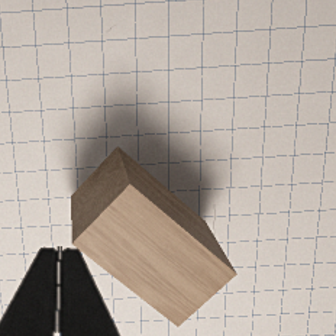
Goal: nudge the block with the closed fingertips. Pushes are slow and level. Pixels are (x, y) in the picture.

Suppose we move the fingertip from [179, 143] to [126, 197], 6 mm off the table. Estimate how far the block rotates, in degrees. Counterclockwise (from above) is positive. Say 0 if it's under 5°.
39
